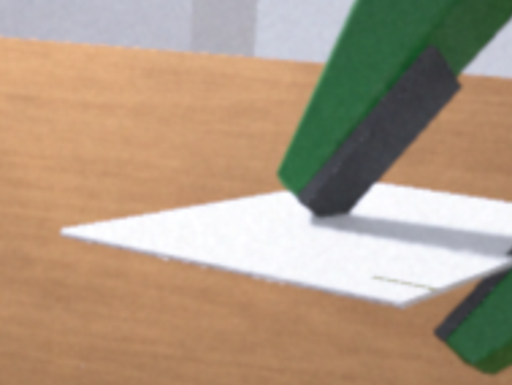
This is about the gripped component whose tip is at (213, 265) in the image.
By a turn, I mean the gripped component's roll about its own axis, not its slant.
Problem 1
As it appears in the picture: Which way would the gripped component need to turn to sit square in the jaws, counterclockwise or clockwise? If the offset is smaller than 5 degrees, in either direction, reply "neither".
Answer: clockwise
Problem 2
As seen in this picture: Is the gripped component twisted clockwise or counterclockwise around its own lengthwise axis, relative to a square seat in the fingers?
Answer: counterclockwise
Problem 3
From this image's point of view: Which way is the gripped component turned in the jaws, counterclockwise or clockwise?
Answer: counterclockwise
